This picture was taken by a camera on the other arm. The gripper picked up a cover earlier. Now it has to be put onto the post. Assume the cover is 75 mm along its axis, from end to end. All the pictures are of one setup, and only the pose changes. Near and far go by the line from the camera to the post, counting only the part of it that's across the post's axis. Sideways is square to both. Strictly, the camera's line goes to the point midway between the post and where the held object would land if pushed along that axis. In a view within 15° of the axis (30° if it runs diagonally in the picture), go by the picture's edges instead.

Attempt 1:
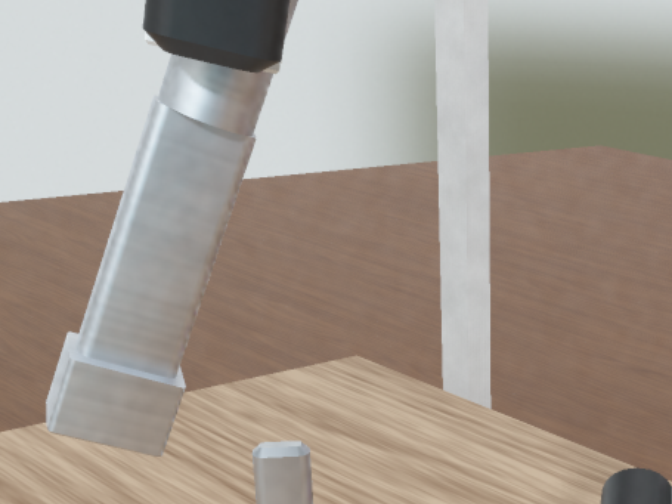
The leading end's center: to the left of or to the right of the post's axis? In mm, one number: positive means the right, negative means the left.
-22.7

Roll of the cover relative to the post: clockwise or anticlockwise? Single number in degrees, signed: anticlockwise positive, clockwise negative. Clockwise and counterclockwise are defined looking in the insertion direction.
+9.4
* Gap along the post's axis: 3.0 mm

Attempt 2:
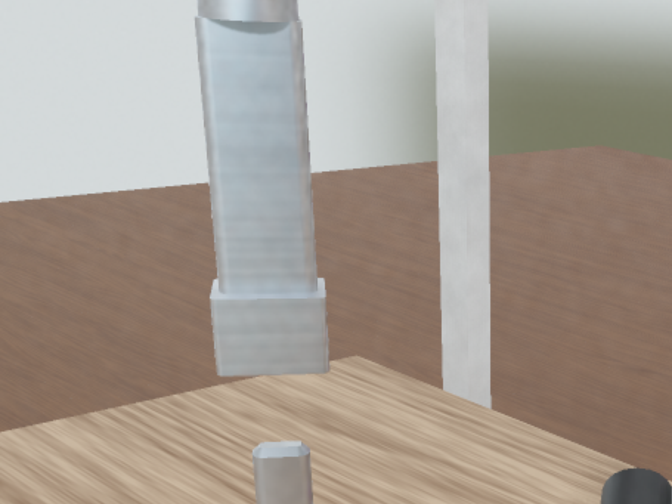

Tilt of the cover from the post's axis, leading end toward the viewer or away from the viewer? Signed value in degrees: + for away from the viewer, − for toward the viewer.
0.0

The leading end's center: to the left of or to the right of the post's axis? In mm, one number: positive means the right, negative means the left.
0.0

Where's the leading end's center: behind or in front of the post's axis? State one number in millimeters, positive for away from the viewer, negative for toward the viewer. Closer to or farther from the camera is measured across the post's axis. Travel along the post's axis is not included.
0.0

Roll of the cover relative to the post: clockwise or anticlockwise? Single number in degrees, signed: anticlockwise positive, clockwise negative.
0.0
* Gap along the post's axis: 12.0 mm
